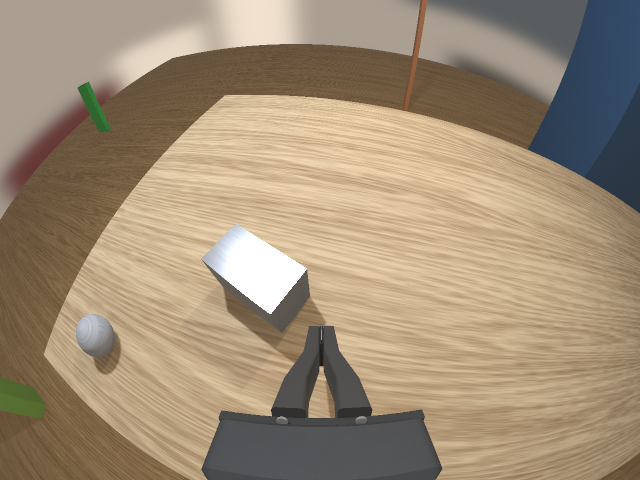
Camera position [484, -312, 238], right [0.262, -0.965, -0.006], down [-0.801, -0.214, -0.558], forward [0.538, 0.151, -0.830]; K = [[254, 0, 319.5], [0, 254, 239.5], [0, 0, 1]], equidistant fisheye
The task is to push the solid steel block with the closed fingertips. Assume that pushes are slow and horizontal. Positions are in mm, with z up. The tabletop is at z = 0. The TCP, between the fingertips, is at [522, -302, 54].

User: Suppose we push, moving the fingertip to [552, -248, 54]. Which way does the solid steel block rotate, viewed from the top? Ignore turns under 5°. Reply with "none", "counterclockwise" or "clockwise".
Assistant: none

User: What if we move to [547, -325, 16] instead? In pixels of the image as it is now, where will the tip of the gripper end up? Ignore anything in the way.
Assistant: [353, 325]

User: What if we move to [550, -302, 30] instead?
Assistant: [330, 311]
